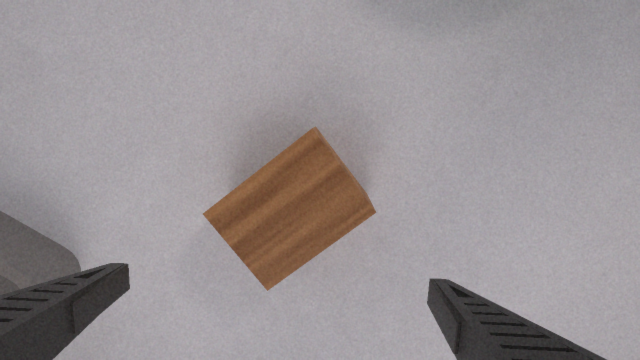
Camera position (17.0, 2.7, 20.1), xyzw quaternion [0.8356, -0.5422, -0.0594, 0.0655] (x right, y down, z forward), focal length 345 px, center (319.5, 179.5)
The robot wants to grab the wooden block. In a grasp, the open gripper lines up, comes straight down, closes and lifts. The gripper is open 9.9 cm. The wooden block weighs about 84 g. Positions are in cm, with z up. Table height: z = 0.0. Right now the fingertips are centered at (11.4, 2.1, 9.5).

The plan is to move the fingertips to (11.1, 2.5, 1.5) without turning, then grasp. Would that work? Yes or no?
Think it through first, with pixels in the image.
Open fingertips: (201, 213) and (378, 221)
Their height above the table: 1.5 cm
Way in: clear.
The fingers overlap it by 2.7 cm from their tips.
They meet a corner or a slope.
That's too steep for friction to hold.
Answer: No

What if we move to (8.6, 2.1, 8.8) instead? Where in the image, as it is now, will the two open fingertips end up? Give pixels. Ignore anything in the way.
(116, 331) and (387, 346)
